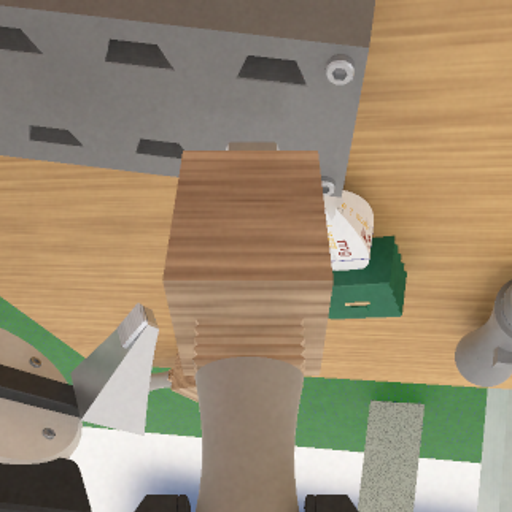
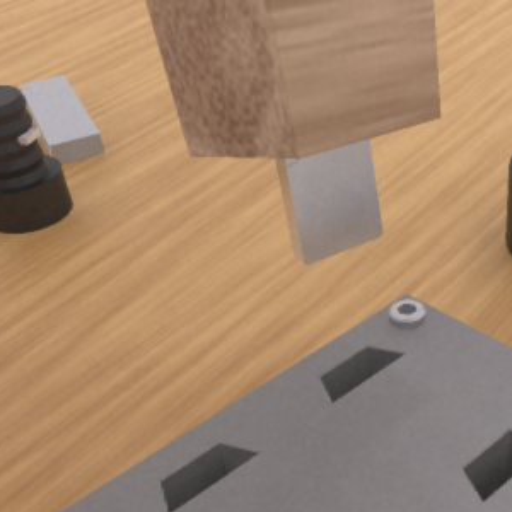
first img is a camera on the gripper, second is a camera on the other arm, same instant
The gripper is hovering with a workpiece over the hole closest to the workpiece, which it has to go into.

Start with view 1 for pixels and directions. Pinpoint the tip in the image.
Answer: [252, 153]

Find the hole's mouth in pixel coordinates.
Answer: [271, 70]

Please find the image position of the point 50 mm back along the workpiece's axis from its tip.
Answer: [250, 335]

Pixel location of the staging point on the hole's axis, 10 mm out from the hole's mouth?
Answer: [265, 108]

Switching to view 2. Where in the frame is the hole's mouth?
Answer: [356, 368]

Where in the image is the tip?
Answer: [333, 249]

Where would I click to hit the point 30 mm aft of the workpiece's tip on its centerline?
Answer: [295, 32]

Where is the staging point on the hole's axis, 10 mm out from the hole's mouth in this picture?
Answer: [351, 320]

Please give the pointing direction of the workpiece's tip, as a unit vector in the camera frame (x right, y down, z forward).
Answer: [0.15, 0.90, 0.42]

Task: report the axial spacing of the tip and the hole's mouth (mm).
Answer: 23 mm

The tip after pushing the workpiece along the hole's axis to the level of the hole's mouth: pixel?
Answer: [345, 367]

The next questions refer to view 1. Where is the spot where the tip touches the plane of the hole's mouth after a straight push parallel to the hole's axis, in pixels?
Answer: [267, 64]

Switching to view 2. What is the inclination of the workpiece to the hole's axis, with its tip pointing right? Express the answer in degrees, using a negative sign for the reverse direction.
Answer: 4

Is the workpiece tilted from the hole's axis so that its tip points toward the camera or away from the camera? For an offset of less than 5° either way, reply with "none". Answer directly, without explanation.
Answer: toward

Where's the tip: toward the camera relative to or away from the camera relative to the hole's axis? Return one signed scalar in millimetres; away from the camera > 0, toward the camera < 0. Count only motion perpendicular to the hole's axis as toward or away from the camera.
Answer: 1

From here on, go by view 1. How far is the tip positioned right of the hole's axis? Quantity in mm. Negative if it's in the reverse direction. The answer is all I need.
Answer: -1

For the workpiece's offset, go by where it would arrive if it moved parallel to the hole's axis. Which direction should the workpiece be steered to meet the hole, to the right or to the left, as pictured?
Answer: It should be steered to the right.
